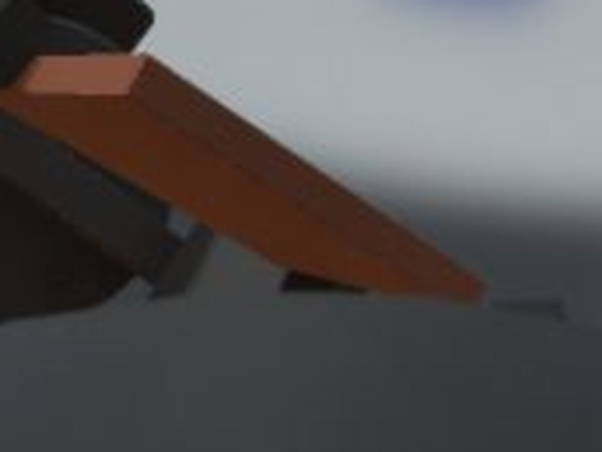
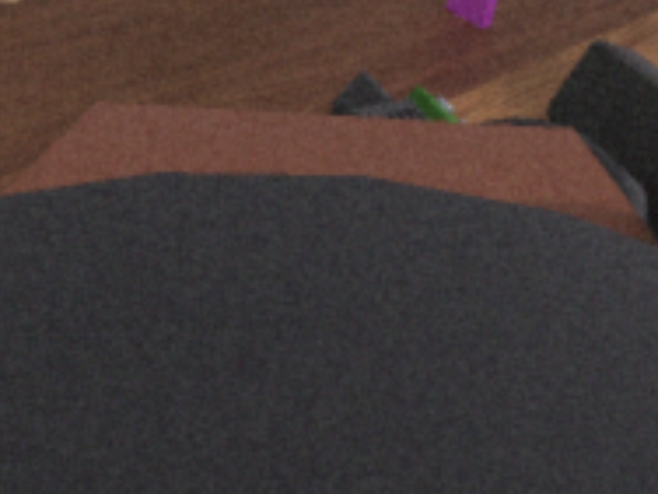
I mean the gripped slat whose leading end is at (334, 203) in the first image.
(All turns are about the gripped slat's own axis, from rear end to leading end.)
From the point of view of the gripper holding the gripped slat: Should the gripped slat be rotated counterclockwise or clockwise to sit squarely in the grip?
Counterclockwise

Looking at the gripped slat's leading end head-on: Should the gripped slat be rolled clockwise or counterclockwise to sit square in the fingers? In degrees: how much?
7° clockwise

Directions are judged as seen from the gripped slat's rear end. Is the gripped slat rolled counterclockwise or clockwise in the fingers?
Clockwise

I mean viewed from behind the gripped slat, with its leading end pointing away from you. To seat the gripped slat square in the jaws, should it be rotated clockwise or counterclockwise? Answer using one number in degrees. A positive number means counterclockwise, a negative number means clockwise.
+7
